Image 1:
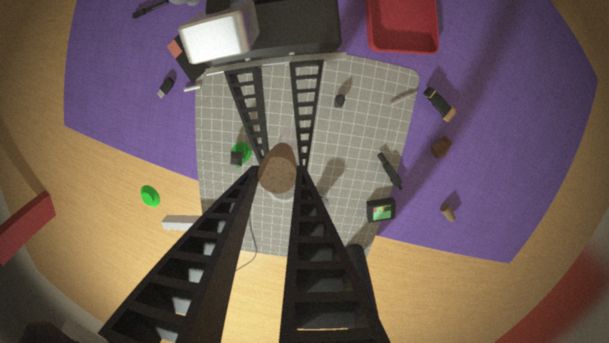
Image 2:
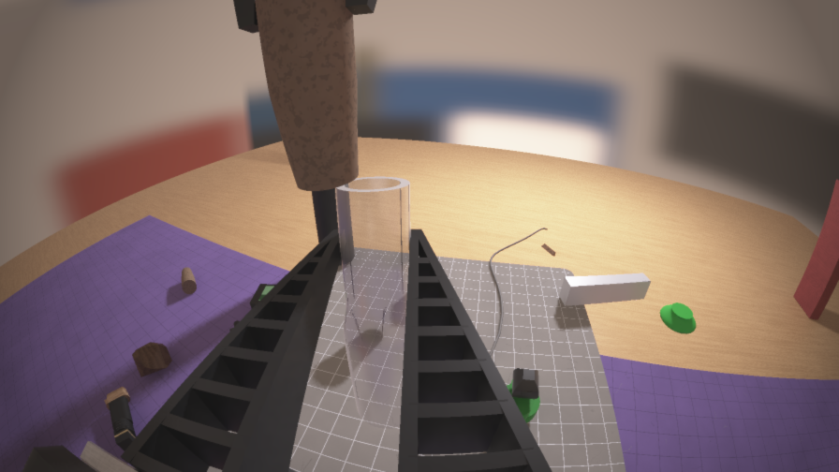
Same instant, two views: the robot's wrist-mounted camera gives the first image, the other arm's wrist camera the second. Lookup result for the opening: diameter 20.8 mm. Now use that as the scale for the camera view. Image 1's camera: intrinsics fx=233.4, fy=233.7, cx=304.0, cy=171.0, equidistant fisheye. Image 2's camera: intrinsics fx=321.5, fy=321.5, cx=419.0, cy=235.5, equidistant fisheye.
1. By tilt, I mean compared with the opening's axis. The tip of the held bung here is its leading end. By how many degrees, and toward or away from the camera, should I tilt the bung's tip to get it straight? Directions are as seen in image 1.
10.8 degrees, toward the camera.
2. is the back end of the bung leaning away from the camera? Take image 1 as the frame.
no
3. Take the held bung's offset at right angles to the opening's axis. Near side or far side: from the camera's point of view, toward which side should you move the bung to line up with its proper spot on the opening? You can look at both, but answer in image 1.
Far side
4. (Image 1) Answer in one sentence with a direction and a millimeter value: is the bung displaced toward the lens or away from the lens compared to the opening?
It is displaced 38.6 mm toward the lens.
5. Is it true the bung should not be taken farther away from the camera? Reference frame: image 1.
No
